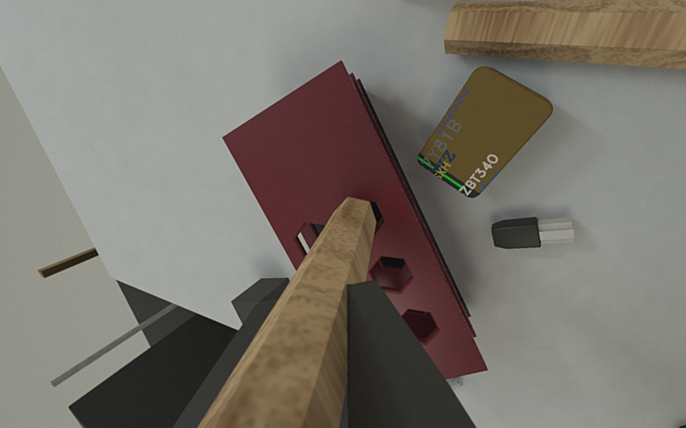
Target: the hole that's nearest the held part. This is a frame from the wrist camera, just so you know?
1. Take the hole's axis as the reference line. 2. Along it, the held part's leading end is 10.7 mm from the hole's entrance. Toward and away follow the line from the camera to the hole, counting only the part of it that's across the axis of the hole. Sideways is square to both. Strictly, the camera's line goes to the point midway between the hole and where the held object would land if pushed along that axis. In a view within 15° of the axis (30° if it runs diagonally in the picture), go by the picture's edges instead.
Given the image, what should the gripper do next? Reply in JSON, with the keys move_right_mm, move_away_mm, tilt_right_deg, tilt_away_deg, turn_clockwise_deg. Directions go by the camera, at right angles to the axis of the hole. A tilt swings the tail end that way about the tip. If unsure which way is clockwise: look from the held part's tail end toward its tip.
{"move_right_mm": 4.4, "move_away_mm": 2.7, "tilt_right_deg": -4, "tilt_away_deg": -2, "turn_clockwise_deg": -9}
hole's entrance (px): (363,219)
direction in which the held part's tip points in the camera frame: [0.17, -0.33, 0.93]
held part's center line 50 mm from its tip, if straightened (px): (328,256)
